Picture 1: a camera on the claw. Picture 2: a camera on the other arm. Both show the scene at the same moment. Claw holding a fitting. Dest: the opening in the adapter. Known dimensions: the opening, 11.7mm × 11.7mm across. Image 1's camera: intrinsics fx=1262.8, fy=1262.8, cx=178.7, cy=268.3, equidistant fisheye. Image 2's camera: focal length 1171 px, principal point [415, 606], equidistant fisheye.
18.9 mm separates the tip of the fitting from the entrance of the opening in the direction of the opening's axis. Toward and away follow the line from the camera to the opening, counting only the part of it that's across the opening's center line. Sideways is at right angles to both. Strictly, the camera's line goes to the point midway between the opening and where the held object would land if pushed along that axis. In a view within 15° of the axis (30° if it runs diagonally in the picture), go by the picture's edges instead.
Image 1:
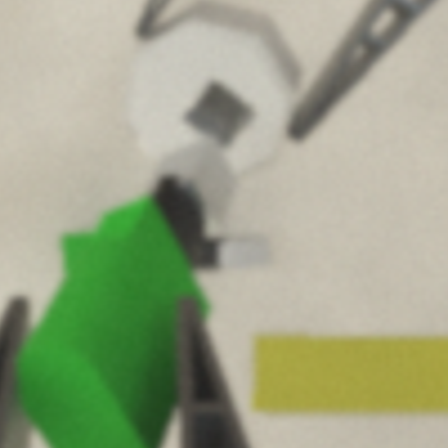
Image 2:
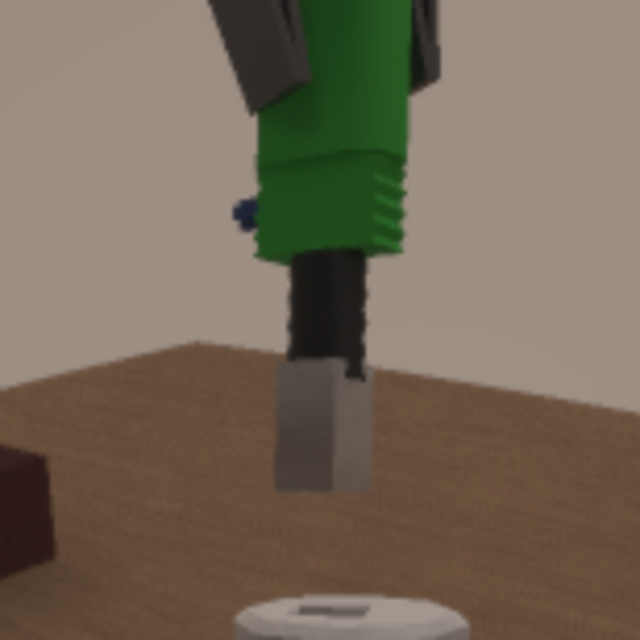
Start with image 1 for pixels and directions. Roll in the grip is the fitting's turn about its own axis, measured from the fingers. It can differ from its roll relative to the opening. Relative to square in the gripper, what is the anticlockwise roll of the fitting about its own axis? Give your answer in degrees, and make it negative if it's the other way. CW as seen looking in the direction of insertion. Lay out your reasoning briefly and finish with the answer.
Across its tip, its midline runs from [189, 144] to [213, 190]
Square in the fingers, that would run from [201, 142] to [201, 191]
So it's rolled about 28° anticlockwise
=> 28

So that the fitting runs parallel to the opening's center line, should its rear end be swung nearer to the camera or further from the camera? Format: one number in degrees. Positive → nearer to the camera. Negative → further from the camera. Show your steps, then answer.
Tip at [201, 167]
50 mm back along its center line: [143, 292]
If it were straight, that would be at [152, 282]
The difference has a component of 13.6 px further from the camera
At about 5.26 px/mm, that's 13.6 / 5.26 = 2.6 mm
Its rear end leans asin(2.6 / 50) = 3° that way, so its tip points nearer to the camera
=> 3

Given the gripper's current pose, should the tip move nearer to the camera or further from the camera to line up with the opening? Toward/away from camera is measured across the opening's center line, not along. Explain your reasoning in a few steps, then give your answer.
Image 1: tip at [201, 167], opening at [220, 116]
Image 2: tip at [323, 492], opening at [329, 610]
Let g be the gap along the axis, d the offset away from image 1's camera, and s the offset to the right in image 1
s ≈ 0.7 mm
In image 1 it looks 10.8 mm out along the axis: 0.37 g + 0.93 d = 10.8
In image 2 it looks 19.3 mm out along the axis: 0.99 g + 0.15 d - 0.02 s = 19.3
Solving: g = 18.9 mm, d = 4.1 mm
=> nearer

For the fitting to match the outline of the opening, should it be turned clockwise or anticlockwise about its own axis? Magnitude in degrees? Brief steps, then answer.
Across its tip, its midline runs from [189, 144] to [213, 190]
Matched to the opening, that would run from [179, 151] to [223, 183]
So it's rolled about 27° clockwise
=> anticlockwise, 27°
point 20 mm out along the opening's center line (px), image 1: [205, 150]
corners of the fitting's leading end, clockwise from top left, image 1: [165, 154], [212, 134], [237, 180], [190, 199]
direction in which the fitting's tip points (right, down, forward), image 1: [0.21, -0.48, 0.85]
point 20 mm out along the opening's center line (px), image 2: [330, 486]
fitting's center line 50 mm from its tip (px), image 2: [329, 194]
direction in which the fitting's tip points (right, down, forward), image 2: [-0.02, 1.00, 0.09]
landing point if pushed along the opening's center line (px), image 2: [322, 606]
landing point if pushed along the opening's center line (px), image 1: [215, 134]

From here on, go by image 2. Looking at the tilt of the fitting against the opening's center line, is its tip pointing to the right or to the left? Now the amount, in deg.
0°

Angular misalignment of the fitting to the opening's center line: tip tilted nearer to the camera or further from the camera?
nearer
